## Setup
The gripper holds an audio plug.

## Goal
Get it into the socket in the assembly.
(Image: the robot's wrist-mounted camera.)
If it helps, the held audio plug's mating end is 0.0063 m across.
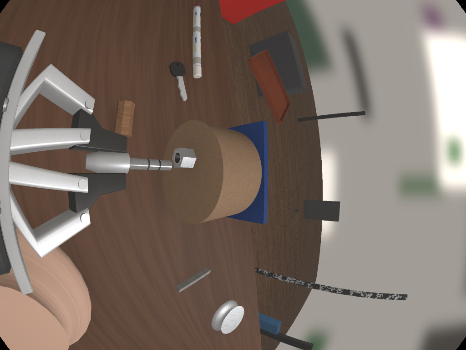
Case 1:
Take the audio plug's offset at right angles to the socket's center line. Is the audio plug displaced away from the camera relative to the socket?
Yes

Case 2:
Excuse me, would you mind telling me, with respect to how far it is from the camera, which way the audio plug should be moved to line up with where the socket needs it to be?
Nearer the camera

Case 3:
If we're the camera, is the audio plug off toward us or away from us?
away from us

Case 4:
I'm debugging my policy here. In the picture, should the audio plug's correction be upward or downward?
Upward

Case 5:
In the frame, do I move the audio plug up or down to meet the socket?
up
